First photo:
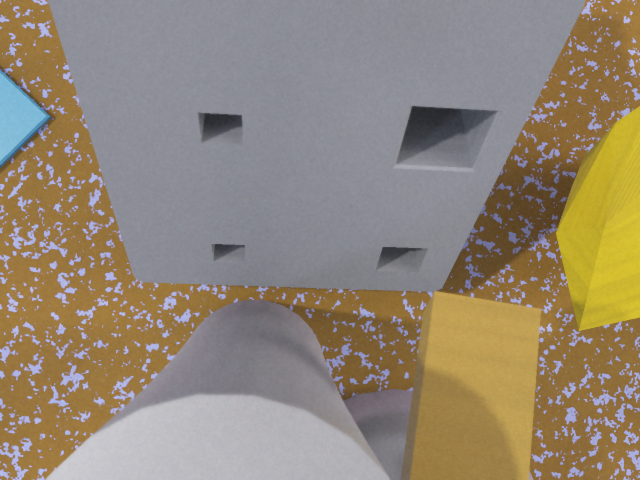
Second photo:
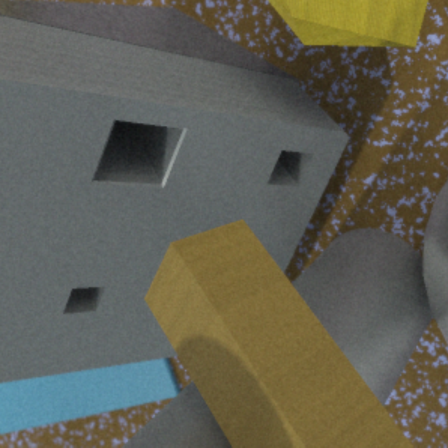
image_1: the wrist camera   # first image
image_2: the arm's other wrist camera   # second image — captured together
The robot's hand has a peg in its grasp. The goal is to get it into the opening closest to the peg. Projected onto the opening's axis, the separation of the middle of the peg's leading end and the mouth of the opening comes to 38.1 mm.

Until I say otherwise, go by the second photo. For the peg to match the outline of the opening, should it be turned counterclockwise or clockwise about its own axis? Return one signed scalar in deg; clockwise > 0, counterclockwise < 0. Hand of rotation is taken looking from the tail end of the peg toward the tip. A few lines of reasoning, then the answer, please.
Across its tip, its midline runs from (157, 271) to (228, 245)
Matched to the opening, that would run from (158, 268) to (226, 248)
So it's rolled about 6° counterclockwise
So: 6
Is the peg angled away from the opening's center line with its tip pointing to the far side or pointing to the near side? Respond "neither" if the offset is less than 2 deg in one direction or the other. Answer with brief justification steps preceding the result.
If it were straight, the peg would be seen about 47° from end-on
It's seen about 66° from end-on
Its tail end leans 66 - 47 = 19° to the far side, so its tip points to the near side
So: Near side
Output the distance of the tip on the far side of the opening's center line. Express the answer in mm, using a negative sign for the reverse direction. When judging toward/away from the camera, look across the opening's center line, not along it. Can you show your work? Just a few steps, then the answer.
The second photo: tip at (194, 257), opening at (140, 155)
The first photo: tip at (477, 311), opening at (444, 141)
Let g be the gap along the axis, d the offset away from the second photo's camera, and s the offset to the right in the second photo
s ≈ 0.8 mm
In the second photo it looks 22.5 mm out along the axis: 0.6 g + 0.8 d = 22.5
In the first photo it looks 0.6 mm across the axis (right is positive): -0.96 d + 0.29 s = 0.6
Solving: g = 38.0 mm, d = -0.4 mm
So: -0.4
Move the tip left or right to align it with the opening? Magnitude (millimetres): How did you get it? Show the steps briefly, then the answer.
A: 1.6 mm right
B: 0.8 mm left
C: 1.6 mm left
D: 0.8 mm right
Tip at (194, 257), opening at (140, 155)
Gap along the axis ≈ 38.1 mm
Pushed straight in, it lands at (143, 152)
Its miss has a component of 3.5 px right
Scale that way ≈ 4.48 px/mm
Offset = 3.5 / 4.48 = 0.8 mm
So: B
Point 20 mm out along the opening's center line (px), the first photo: (458, 221)
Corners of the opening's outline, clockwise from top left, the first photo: (412, 108), (497, 113), (472, 170), (395, 166)
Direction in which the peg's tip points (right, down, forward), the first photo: [0.18, -0.93, 0.32]
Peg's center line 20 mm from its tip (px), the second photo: (251, 342)
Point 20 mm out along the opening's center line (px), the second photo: (164, 205)
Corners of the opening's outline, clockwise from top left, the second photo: (116, 121), (184, 130), (162, 185), (93, 182)
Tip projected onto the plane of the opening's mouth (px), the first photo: (447, 142)
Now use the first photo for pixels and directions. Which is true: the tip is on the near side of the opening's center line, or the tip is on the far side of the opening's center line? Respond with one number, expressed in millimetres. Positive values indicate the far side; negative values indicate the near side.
0.7
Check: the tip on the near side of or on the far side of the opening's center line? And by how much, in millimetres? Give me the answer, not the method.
0.7 mm to the far side
